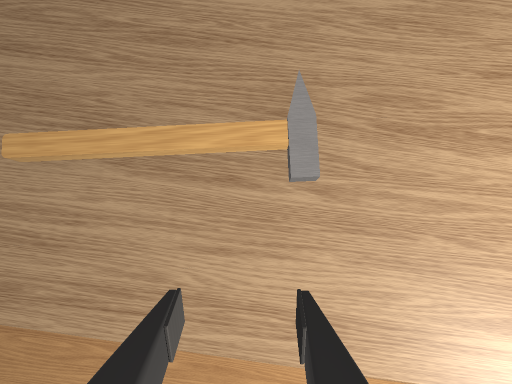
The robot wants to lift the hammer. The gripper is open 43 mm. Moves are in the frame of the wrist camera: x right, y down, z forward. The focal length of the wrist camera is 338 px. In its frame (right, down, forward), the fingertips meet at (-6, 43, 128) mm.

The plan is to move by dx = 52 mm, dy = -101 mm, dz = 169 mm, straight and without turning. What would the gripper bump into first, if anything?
The hammer

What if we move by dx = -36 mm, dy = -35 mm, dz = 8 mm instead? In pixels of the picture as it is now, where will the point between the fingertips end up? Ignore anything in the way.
(150, 211)

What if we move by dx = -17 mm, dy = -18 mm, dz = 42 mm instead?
(209, 242)

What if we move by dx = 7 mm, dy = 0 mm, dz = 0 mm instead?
(257, 305)

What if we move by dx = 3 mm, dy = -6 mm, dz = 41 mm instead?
(248, 266)
